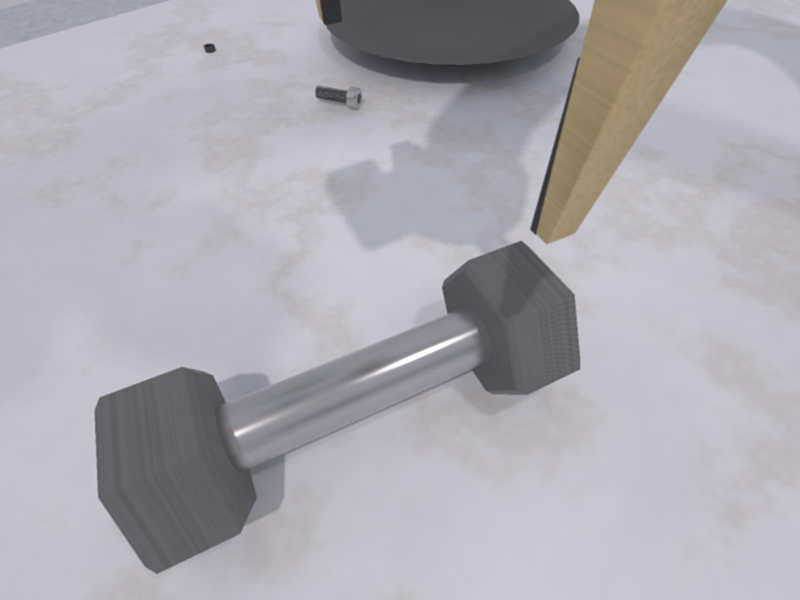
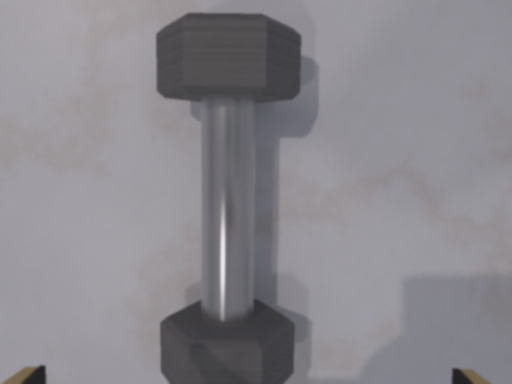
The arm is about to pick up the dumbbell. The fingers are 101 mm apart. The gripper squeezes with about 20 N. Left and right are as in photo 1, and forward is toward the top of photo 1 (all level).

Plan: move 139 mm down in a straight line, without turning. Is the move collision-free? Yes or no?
No
